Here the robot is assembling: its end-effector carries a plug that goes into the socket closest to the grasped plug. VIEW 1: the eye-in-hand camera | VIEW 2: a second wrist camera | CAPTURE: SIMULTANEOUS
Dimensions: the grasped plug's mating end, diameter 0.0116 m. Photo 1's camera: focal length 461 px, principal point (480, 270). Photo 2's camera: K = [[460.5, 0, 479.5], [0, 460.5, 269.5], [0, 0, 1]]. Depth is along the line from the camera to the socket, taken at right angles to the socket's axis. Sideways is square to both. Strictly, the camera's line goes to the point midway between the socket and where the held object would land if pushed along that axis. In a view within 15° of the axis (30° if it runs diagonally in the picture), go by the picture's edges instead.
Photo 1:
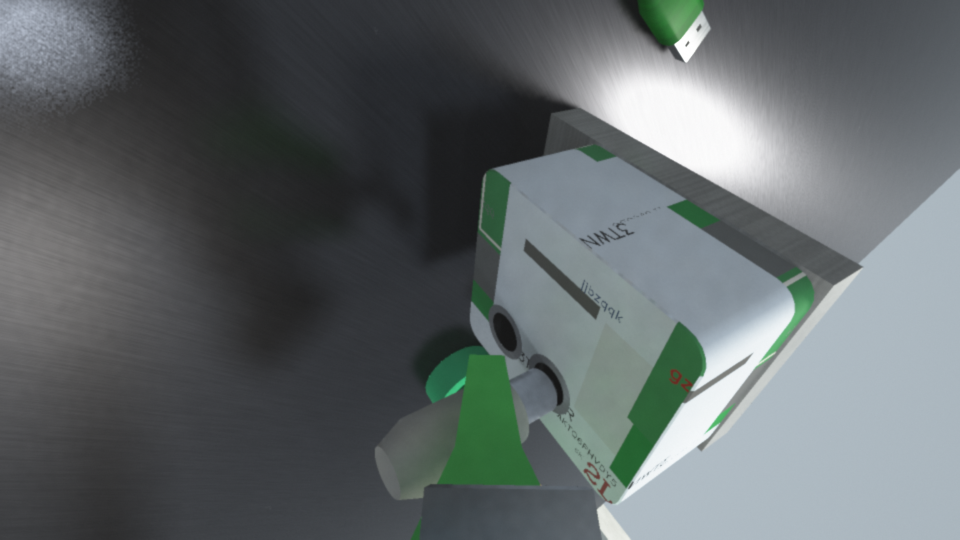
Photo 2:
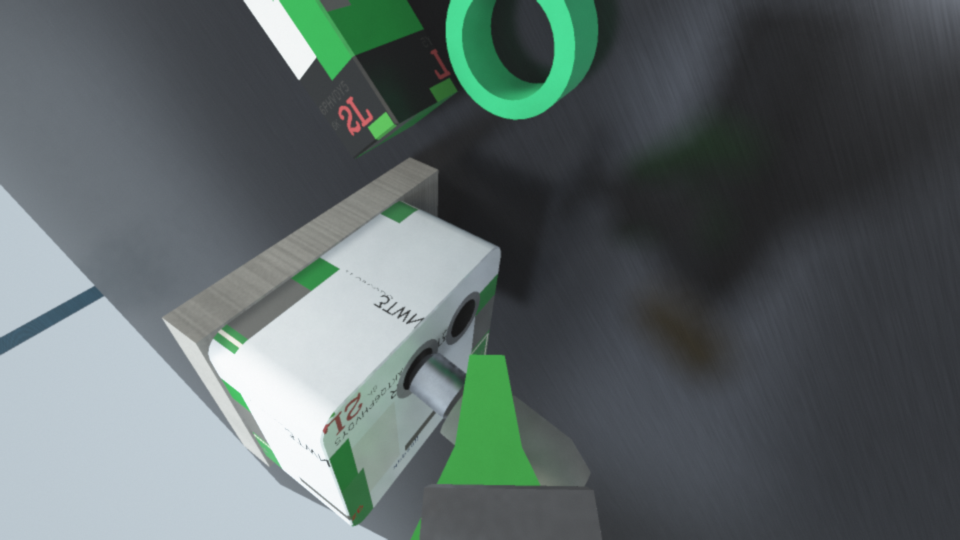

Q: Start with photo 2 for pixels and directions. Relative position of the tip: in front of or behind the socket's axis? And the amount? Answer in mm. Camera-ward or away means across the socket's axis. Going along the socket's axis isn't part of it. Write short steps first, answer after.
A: Photo 2: tip at (420, 367), socket at (418, 368)
Photo 1: tip at (545, 387), socket at (548, 383)
Let g be the gap along the axis, d the offset away from photo 2's camera, and s the offset downward in photo 2
s ≈ -0.4 mm
In photo 2 it looks 0.4 mm out along the axis: 0.94 g + 0.35 d = 0.4
In photo 1 it looks 0.4 mm across the axis (down is positive): -0.79 d + 0.62 s = 0.4
Solving: g = 0.7 mm, d = -0.8 mm
Final answer: In front, 0.8 mm
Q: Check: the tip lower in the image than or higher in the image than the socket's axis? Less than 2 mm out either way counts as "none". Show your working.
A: Tip at (420, 367), socket at (418, 368)
Gap along the axis ≈ 0.7 mm
Pushed straight in, it lands at (418, 366)
Its miss has a component of 1.8 px toward the top of the picture
Scale that way ≈ 4.11 px/mm
Offset = 1.8 / 4.11 = 0.4 mm
Final answer: none
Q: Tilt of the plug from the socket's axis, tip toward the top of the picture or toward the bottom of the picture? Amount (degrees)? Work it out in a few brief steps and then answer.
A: Tip at (420, 367)
30 mm back along its center line: (517, 446)
If it were straight, that would be at (525, 433)
The difference has a component of 15.0 px toward the bottom of the picture
At about 4.52 px/mm, that's 15.0 / 4.52 = 3.3 mm
Its rear end leans asin(3.3 / 30) = 6° that way, so its tip points toward the top of the picture
Final answer: Up, 6°
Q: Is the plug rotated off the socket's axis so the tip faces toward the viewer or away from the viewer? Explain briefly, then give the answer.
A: If it were straight, the plug would be seen about 70° from end-on
It's seen about 74° from end-on
Its rear end leans 74 - 70 = 4° away from the viewer, so its tip points toward the viewer
Final answer: Toward
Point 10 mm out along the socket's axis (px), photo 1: (517, 400)
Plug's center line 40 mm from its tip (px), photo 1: (411, 459)
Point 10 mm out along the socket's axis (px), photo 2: (450, 389)
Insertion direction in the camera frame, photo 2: [-0.84, -0.43, 0.34]
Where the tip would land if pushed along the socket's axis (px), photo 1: (547, 386)
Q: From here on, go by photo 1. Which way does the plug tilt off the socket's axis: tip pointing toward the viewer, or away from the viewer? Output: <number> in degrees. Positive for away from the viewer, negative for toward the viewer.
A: 8
